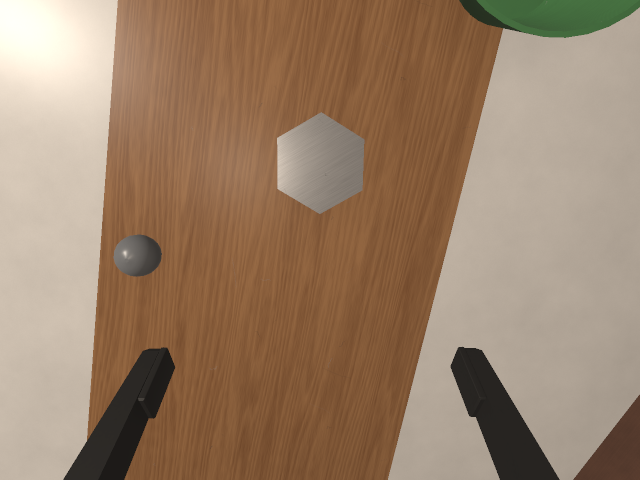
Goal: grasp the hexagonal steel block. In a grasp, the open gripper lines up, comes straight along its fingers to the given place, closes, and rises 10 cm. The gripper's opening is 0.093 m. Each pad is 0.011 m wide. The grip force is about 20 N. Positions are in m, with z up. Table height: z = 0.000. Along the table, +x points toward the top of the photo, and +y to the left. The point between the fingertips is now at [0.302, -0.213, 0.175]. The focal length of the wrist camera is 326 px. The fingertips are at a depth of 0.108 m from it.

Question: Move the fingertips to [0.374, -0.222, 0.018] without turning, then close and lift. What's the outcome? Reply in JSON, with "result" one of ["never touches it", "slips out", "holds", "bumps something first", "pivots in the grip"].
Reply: {"result": "holds"}

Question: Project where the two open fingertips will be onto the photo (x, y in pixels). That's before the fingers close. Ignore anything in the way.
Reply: [264, 161] and [385, 162]

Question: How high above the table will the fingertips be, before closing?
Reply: 0.018 m

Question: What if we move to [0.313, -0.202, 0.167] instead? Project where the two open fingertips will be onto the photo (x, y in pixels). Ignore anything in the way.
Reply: [147, 314] and [414, 314]

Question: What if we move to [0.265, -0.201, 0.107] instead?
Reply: [207, 354] and [375, 353]

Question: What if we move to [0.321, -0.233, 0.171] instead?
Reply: [234, 297] and [511, 298]

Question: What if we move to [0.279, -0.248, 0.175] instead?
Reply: [280, 418] and [548, 416]
